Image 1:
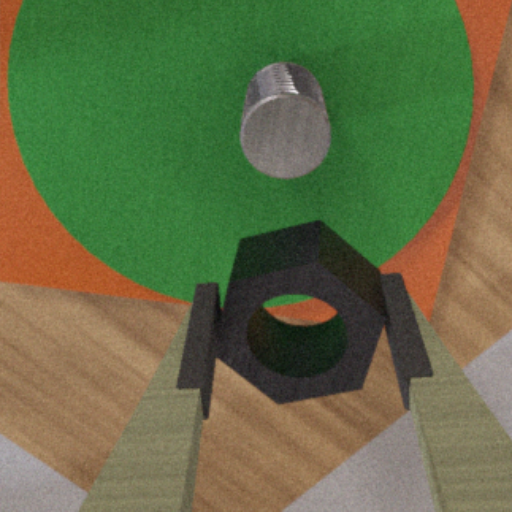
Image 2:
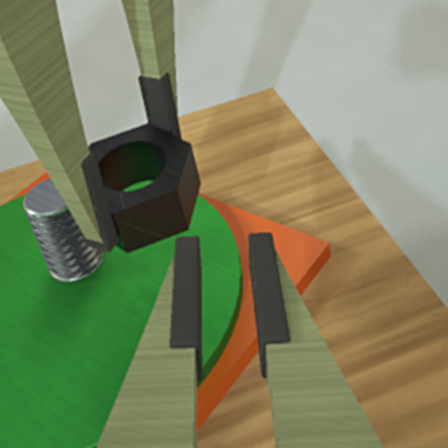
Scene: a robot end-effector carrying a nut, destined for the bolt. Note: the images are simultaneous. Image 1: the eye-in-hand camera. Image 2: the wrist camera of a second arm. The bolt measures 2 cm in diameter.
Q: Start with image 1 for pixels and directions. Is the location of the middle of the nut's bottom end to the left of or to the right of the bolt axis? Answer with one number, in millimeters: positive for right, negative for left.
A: +1.8
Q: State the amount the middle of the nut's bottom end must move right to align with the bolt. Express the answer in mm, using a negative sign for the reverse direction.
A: -1.8
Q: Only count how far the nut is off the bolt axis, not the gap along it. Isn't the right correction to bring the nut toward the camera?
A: Yes
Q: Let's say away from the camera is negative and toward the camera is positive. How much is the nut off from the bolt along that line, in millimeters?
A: -35.5 mm
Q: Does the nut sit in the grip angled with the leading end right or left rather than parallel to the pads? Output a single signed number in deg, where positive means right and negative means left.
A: +5
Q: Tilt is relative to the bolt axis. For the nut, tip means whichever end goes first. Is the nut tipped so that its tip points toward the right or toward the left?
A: Its tip points toward the right.
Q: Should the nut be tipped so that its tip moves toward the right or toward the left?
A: Its tip should move toward the left.
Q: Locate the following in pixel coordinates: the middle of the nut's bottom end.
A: [301, 287]
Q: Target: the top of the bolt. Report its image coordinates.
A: [285, 138]
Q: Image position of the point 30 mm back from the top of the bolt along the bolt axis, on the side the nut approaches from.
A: [287, 197]
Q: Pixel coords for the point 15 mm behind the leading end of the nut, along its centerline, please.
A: [297, 331]
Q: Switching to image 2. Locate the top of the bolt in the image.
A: [51, 194]
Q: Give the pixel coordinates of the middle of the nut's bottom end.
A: [144, 205]
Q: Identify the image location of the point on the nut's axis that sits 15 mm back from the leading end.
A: [132, 170]
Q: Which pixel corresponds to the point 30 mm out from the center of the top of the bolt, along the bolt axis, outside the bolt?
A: [24, 118]
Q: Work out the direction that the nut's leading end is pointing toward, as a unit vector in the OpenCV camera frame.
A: [0.18, 0.79, 0.58]
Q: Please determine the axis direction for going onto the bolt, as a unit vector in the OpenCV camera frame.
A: [0.18, 0.85, 0.50]
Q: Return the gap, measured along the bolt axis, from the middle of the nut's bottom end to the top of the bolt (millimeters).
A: 1.9 mm
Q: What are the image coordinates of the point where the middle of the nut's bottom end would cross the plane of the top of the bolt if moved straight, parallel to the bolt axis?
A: [145, 210]
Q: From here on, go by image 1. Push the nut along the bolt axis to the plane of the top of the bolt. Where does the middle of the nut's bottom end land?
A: [301, 283]
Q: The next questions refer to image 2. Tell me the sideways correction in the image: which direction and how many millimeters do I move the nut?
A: Left, 26.0 mm
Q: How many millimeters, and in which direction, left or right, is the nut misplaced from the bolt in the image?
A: 26.0 mm, right
